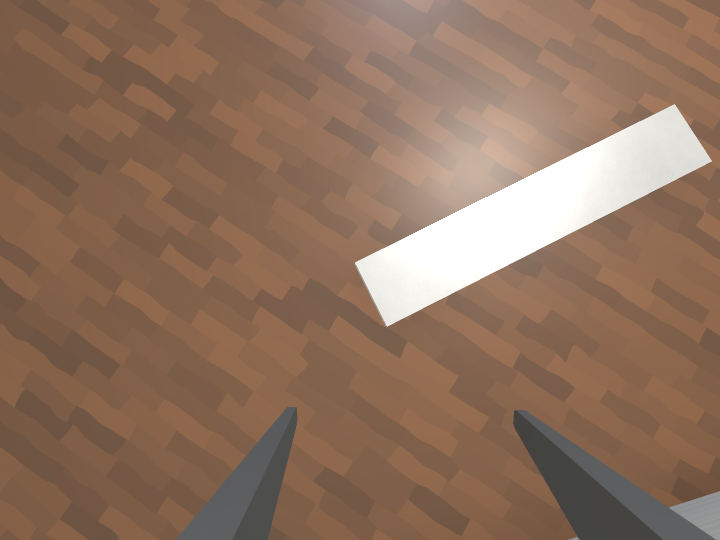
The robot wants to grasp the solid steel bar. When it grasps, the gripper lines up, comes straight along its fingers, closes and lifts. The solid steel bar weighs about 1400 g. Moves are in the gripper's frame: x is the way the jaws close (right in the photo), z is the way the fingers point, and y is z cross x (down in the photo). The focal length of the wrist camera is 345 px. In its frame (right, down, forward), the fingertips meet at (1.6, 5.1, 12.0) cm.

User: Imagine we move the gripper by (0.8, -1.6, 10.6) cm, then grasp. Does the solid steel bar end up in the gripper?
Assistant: No

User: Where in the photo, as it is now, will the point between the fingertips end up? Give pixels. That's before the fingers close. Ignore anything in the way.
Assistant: (397, 300)

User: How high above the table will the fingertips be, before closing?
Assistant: 0.6 cm

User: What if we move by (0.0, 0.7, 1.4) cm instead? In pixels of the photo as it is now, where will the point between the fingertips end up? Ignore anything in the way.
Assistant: (400, 413)

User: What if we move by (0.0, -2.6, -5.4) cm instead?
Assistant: (446, 448)

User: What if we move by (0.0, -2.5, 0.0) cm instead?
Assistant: (407, 347)

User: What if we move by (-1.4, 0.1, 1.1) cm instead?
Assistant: (365, 401)

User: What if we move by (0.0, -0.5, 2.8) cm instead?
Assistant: (397, 367)

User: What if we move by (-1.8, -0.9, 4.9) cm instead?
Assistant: (355, 341)

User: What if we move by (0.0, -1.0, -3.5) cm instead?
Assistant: (424, 459)

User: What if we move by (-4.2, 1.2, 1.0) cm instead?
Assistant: (290, 428)
